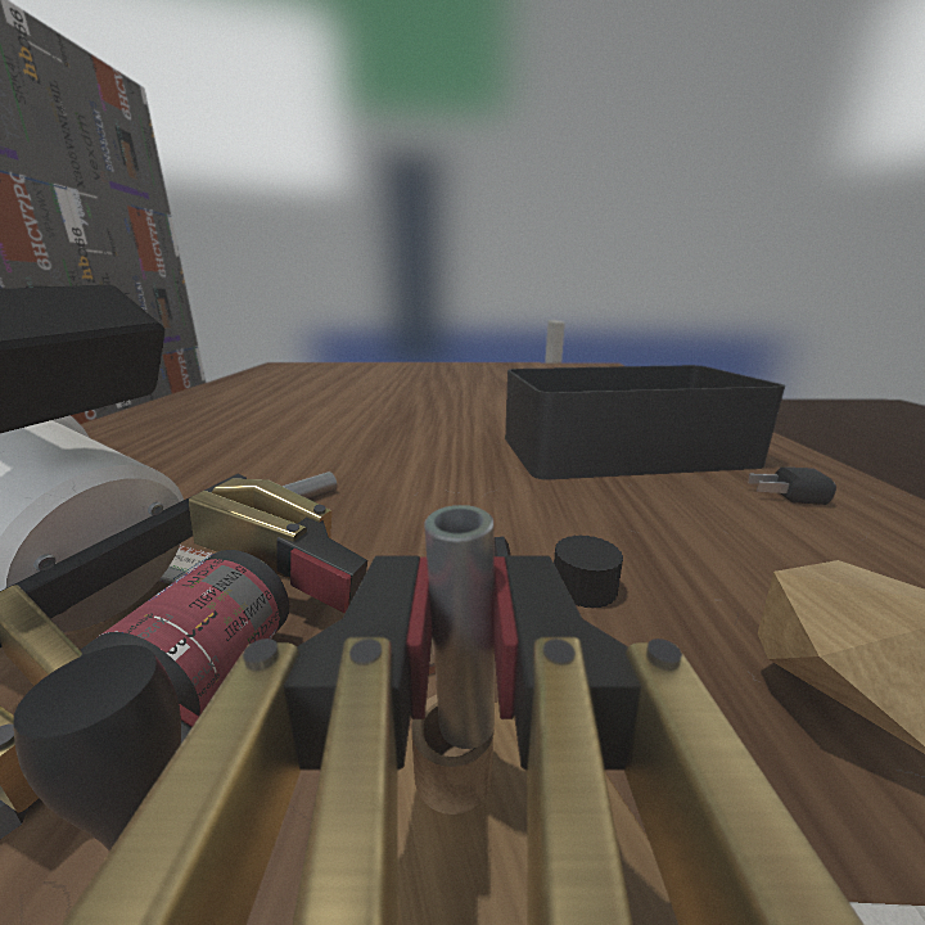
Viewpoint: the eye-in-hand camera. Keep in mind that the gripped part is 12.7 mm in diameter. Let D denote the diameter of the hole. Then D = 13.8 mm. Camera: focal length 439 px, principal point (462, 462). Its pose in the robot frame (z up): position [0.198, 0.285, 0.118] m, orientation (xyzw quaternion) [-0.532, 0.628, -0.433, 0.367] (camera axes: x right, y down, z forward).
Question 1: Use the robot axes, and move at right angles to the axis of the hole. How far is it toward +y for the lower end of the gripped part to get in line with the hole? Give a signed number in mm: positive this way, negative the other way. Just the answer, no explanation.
3.1
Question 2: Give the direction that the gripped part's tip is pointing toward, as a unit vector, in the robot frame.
[0.02, -0.04, -1.00]
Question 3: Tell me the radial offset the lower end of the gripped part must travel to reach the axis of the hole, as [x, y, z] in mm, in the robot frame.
[0.7, 3.1, 0.0]
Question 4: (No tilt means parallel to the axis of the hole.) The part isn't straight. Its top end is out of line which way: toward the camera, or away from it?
toward
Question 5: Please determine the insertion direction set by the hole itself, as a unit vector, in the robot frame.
[0.00, 0.00, -1.00]
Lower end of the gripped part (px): (466, 721)
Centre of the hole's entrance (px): (452, 725)
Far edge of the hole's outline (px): (453, 699)
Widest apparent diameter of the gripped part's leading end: 55 px
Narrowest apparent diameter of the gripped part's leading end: 51 px
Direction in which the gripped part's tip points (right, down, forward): [0.03, 0.92, 0.38]
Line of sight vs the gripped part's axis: 37°
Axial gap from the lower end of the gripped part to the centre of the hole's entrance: 1.5 mm
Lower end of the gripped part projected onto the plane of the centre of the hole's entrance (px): (466, 726)
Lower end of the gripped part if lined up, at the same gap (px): (452, 721)
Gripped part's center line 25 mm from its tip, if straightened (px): (467, 635)
